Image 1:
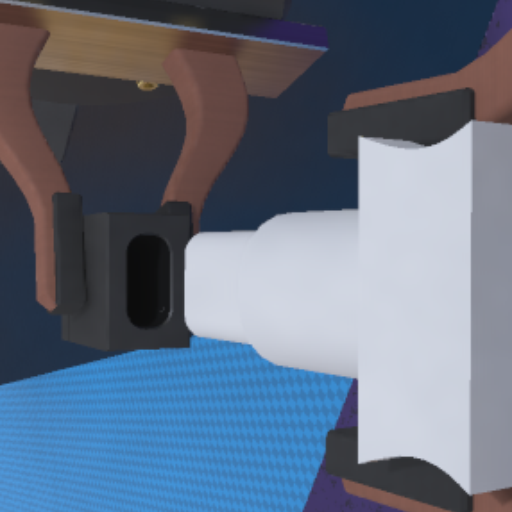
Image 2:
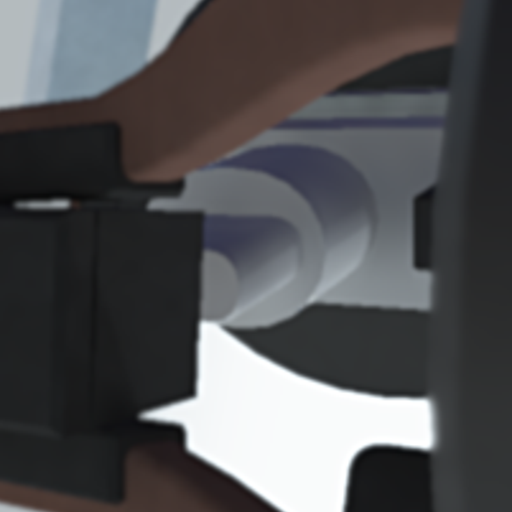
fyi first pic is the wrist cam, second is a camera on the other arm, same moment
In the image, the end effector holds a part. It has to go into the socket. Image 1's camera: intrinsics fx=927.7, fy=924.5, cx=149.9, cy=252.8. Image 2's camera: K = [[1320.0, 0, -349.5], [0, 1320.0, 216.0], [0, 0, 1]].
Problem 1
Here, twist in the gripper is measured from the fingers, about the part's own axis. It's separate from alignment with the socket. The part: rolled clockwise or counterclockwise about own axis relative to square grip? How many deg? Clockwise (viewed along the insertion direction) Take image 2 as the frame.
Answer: 0 degrees
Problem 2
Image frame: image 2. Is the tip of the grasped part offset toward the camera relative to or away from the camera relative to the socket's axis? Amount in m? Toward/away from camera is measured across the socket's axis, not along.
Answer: 0.000 m
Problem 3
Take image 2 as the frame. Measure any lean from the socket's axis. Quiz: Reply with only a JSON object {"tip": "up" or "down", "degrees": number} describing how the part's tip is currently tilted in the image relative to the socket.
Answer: {"tip": "down", "degrees": 9}
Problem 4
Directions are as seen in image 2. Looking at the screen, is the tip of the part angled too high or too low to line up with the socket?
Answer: Too low
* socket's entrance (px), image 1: (149, 281)
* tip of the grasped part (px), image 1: (205, 284)
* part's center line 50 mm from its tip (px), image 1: (471, 300)
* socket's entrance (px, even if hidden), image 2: (68, 294)
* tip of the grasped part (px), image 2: (161, 284)
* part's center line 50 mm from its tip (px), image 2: (300, 209)
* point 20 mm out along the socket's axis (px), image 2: (152, 285)
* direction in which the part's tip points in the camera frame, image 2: [-0.65, 0.16, -0.74]
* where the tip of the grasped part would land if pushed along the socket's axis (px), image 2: (67, 294)
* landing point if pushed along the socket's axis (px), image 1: (149, 281)
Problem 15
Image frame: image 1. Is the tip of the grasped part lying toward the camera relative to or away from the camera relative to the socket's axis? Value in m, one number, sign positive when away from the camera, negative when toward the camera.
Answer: 0.000
